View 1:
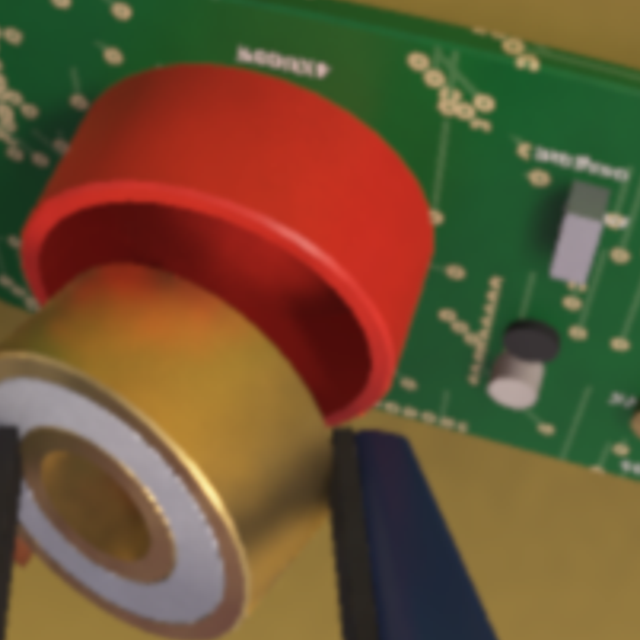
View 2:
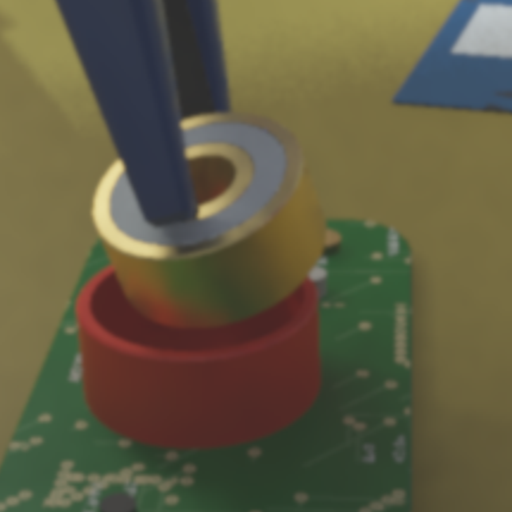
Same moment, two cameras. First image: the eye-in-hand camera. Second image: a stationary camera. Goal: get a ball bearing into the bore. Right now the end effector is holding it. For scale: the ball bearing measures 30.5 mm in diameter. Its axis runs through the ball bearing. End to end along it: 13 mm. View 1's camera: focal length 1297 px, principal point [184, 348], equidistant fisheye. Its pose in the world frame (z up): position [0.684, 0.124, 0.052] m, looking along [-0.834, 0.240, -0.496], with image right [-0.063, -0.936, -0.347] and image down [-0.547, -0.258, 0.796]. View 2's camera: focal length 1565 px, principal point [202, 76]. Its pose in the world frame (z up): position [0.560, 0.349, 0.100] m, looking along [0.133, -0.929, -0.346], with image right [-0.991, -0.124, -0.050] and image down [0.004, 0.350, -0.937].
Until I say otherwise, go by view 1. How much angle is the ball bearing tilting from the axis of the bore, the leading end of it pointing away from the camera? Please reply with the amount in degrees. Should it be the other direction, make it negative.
8

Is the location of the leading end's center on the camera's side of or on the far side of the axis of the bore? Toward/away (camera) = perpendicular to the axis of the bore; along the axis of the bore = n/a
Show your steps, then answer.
View 1: leading end at [187, 413], bore at [200, 321]
View 2: leading end at [223, 250], bore at [197, 296]
Let g be the gap along the axis, d the offset away from view 1's camera, and s the offset to the right in view 1
s ≈ 2.1 mm
In view 1 it looks 7.7 mm out along the axis: 0.86 g + 0.52 d - 0.01 s = 7.7
In view 2 it looks 4.1 mm across the axis (right is positive): 0.91 d + 0.41 s = 4.1
Solving: g = 6.8 mm, d = 3.6 mm
So: Far side

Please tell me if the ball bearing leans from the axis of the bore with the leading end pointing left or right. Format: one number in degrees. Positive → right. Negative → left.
18
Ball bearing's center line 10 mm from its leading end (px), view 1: [117, 484]
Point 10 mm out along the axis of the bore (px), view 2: [193, 233]
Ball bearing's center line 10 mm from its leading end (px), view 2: [202, 197]
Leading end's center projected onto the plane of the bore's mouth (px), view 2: [225, 293]
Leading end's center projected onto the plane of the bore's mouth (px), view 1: [214, 350]

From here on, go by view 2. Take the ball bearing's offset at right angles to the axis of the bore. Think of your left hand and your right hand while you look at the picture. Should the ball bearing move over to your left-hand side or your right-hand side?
It should move over to the left-hand side.

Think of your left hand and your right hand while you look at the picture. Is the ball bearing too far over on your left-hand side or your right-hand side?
It's too far over on the right-hand side.
